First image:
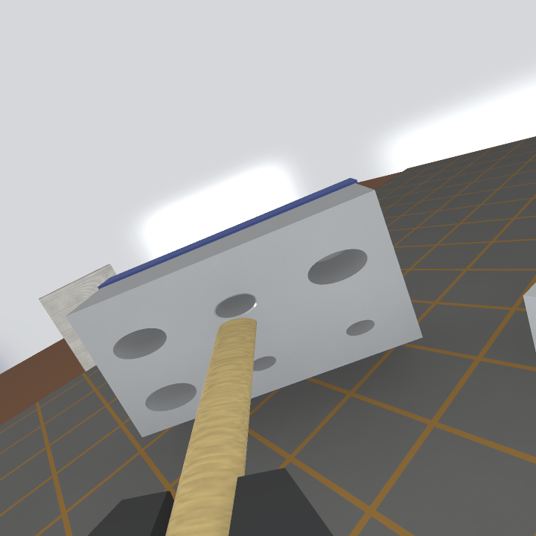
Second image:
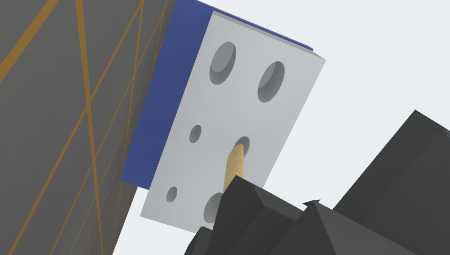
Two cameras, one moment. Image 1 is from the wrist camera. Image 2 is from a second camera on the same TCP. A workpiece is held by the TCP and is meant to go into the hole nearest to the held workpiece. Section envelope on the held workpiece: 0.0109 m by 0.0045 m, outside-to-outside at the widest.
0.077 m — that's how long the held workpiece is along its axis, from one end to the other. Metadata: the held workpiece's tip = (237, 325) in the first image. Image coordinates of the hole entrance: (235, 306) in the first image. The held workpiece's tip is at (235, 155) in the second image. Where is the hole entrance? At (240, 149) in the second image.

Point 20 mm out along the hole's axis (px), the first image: (227, 340)
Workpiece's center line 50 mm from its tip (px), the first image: (206, 508)
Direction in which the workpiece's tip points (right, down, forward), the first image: [0.01, -0.40, 0.92]
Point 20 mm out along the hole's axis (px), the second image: (243, 173)
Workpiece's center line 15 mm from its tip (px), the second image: (233, 170)
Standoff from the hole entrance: 7.1 mm
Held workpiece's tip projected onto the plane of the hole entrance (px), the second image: (234, 147)
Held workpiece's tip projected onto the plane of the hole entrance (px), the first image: (239, 315)
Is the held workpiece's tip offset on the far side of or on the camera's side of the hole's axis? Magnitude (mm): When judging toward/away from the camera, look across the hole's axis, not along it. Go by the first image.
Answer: Far side, 2.3 mm
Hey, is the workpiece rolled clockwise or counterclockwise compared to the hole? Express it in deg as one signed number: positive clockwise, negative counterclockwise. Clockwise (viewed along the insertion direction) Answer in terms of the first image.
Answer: 9
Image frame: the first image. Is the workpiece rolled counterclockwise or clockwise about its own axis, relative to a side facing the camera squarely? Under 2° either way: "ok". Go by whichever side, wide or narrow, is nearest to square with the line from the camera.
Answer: Counterclockwise
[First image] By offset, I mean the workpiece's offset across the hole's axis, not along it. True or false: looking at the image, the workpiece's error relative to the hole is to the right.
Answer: True
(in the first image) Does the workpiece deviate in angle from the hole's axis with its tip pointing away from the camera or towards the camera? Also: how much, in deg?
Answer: Towards, 6°
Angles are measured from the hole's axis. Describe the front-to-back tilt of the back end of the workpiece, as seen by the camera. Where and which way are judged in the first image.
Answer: Leaning away from the camera
